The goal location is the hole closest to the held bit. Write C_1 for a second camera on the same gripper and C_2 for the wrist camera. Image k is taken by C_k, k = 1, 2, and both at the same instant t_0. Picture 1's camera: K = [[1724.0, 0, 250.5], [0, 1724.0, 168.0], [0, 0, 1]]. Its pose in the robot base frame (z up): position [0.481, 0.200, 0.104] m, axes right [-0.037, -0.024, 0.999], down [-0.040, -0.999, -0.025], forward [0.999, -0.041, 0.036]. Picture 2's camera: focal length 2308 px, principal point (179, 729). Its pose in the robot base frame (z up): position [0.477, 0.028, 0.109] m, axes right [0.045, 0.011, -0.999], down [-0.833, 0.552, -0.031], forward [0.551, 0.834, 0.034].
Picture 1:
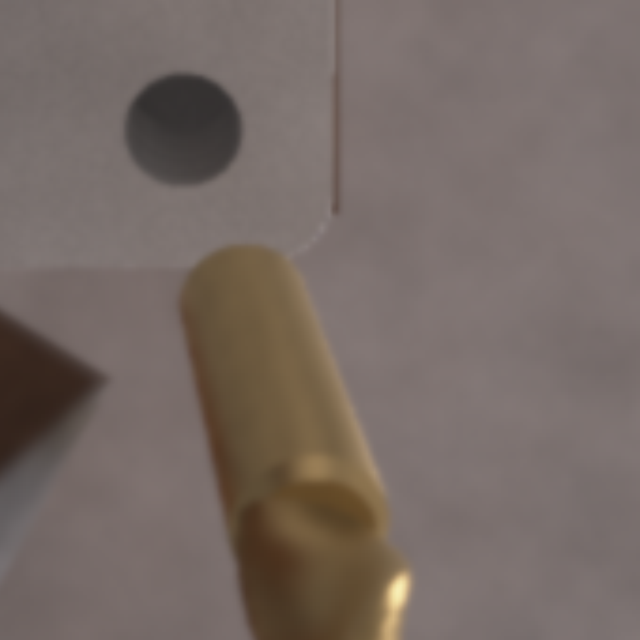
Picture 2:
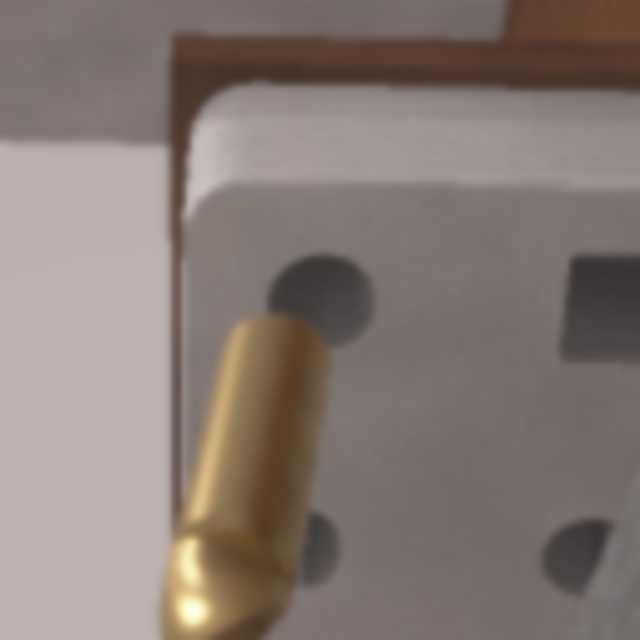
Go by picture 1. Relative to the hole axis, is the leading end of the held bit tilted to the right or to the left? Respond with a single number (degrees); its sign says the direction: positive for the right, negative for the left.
-5
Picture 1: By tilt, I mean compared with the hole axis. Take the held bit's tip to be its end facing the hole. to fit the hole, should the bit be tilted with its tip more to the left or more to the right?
right
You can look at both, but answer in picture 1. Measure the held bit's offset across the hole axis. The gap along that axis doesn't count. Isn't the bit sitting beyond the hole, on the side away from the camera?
Yes
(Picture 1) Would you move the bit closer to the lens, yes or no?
Yes
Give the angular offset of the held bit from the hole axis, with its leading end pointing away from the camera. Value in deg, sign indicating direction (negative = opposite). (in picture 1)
-4
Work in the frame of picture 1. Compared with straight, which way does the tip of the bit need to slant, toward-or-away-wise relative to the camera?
Away from the camera
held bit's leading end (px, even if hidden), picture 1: (240, 296)
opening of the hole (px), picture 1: (183, 130)
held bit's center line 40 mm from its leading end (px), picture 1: (325, 581)
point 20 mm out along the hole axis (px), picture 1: (184, 199)
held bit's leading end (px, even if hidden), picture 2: (277, 360)
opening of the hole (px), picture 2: (322, 303)
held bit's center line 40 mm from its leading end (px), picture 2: (224, 609)
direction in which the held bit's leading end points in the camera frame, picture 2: [0.13, -0.60, 0.78]
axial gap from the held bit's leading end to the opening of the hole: 22.8 mm
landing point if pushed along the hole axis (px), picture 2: (280, 234)
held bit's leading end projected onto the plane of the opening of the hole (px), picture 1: (232, 206)
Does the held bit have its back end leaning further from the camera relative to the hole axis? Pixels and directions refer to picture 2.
no
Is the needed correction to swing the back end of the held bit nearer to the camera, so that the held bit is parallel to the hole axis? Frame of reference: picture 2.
no
